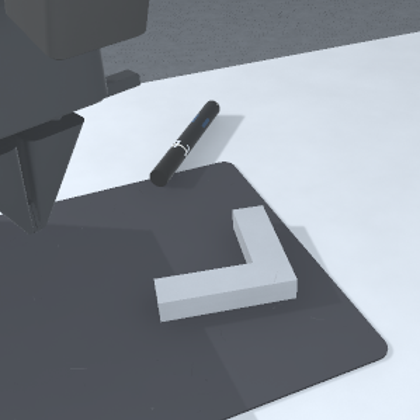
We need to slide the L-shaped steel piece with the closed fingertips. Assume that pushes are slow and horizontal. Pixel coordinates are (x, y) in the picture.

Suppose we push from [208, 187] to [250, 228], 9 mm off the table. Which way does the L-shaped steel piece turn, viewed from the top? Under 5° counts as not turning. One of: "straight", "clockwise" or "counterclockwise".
clockwise
